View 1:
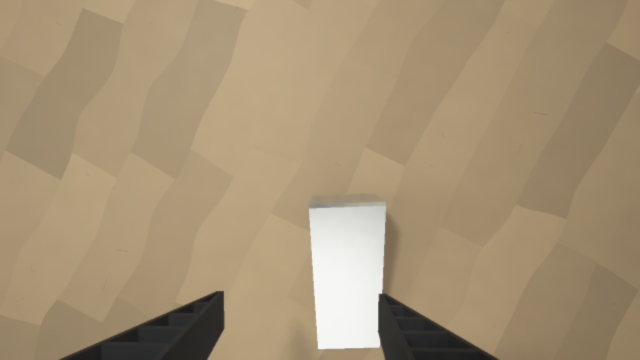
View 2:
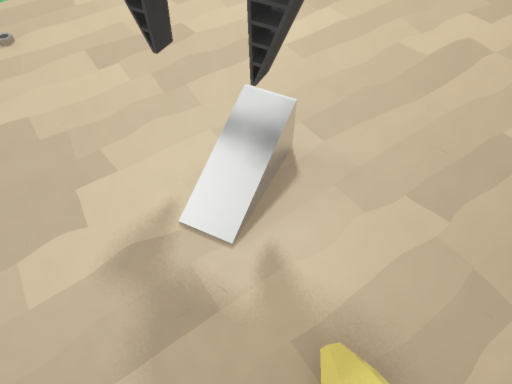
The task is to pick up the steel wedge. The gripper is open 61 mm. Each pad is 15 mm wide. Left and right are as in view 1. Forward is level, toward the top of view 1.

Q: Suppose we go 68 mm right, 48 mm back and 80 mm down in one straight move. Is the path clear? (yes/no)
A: no
